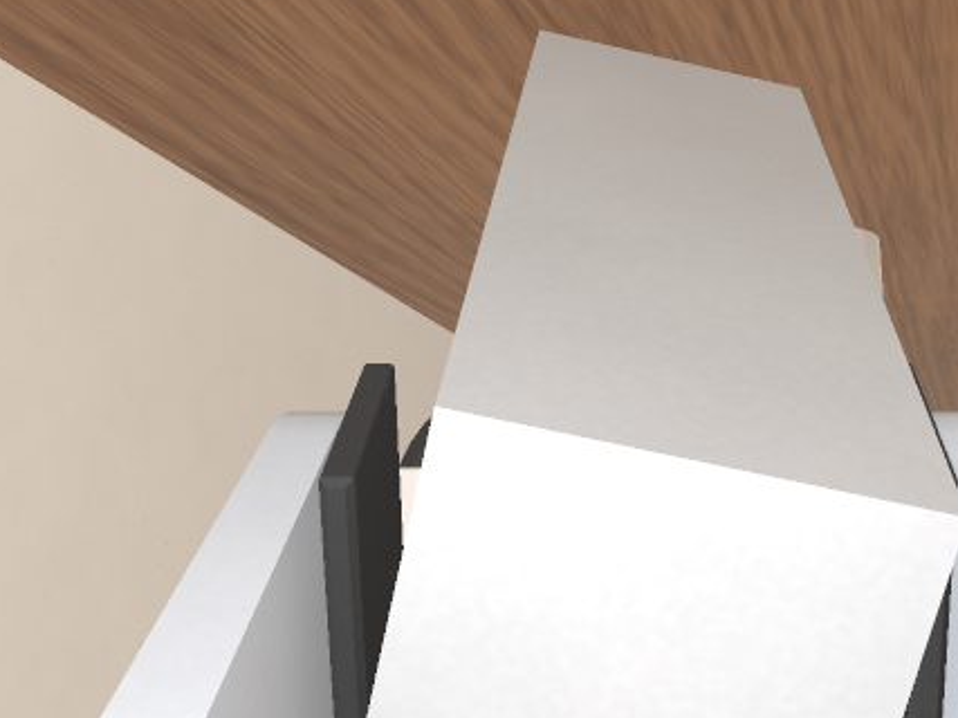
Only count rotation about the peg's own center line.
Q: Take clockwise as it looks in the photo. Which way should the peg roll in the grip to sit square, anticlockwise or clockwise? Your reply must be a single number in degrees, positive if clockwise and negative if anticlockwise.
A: -13
